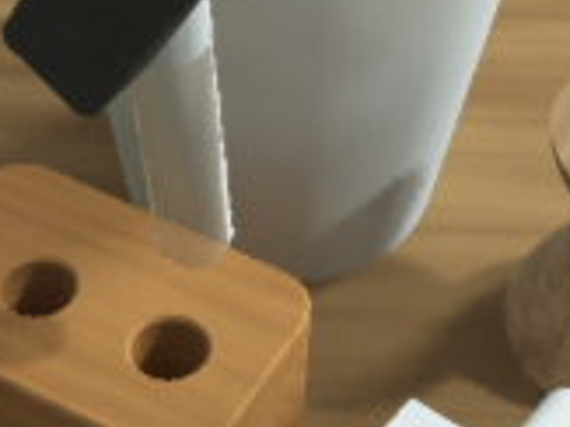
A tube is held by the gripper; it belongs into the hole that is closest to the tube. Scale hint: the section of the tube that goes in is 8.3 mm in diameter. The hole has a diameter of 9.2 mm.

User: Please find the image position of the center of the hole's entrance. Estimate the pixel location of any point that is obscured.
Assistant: x=168, y=347
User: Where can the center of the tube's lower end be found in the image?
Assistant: x=194, y=239
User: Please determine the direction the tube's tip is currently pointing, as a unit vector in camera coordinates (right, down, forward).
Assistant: [0.05, 0.44, 0.89]
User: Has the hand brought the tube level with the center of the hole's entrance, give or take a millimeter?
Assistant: no
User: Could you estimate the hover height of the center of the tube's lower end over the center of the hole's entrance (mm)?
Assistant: 17
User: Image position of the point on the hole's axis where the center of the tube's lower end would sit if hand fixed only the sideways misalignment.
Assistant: x=163, y=251
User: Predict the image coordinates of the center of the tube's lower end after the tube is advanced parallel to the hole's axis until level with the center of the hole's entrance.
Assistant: x=197, y=335
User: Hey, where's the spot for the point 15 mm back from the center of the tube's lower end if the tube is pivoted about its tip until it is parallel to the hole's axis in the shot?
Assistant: x=192, y=138
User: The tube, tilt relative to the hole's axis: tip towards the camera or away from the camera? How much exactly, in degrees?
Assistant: 8° away
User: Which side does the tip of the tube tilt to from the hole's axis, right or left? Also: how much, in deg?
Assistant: 4° right
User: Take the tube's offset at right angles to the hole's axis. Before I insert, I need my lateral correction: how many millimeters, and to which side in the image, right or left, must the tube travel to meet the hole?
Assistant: 4 mm, left
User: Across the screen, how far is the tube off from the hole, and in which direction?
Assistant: 4 mm to the right
